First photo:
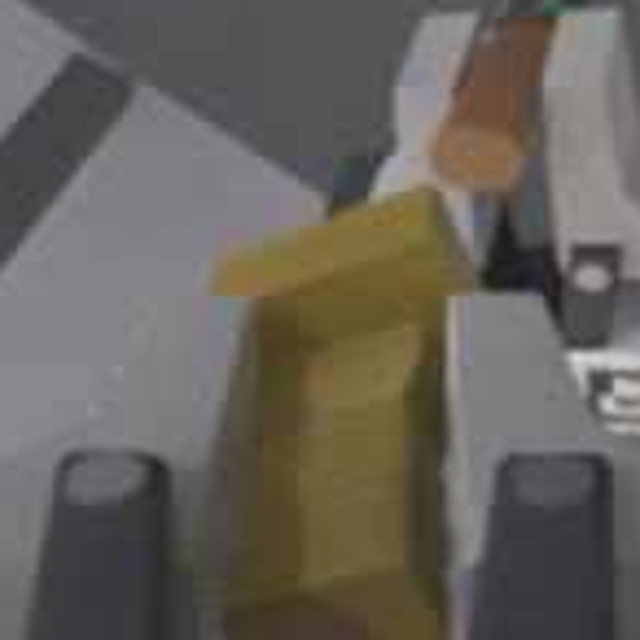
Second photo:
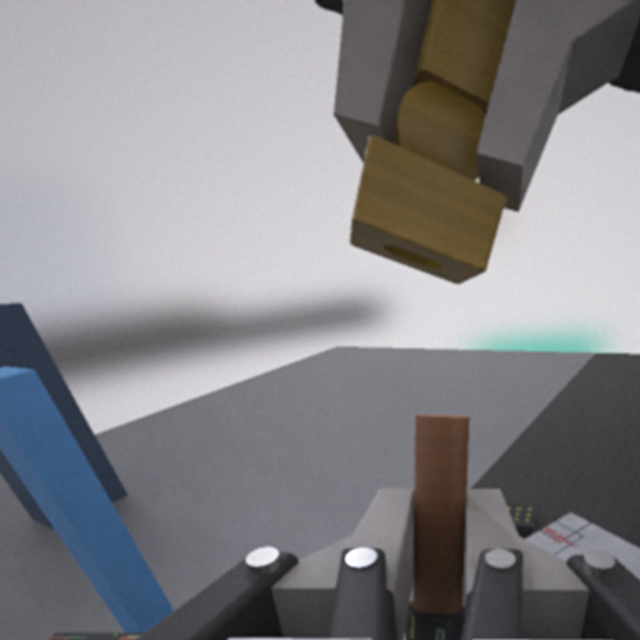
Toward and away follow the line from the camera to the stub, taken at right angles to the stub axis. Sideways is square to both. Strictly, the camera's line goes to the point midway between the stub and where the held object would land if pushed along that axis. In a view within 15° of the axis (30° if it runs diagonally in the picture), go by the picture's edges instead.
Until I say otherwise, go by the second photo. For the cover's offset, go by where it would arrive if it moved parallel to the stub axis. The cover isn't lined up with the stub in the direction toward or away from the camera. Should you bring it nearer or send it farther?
Farther

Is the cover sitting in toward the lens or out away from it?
in

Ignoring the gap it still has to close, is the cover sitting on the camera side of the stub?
Yes

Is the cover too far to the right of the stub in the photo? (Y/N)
N

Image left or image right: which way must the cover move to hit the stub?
Image right

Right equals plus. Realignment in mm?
5.8 mm

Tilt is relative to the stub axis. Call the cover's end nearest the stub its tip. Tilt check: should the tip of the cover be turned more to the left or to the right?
right

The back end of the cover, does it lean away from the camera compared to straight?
No
